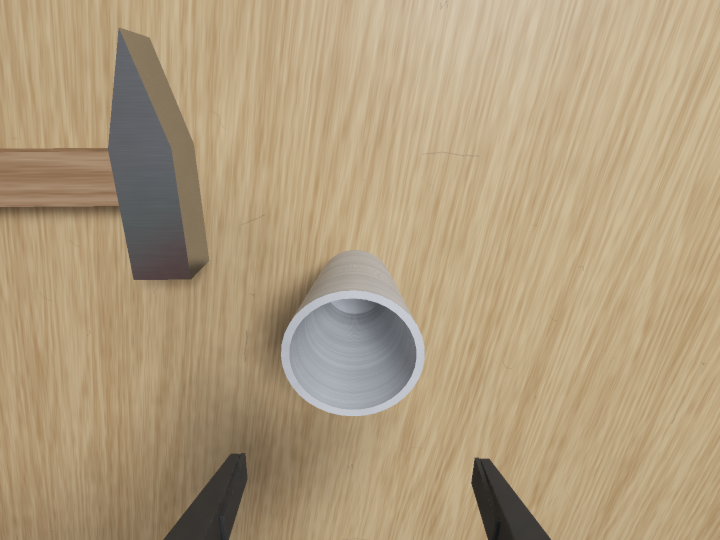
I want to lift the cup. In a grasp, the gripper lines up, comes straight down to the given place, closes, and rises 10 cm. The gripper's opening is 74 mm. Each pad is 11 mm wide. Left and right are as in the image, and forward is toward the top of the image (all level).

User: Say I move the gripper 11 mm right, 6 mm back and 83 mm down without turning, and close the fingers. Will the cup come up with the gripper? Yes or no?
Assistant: No

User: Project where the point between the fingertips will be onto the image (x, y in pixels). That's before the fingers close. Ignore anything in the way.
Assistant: [382, 353]

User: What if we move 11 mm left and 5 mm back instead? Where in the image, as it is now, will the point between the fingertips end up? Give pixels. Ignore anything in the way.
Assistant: [325, 479]

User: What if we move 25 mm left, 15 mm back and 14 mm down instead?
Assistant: [293, 470]
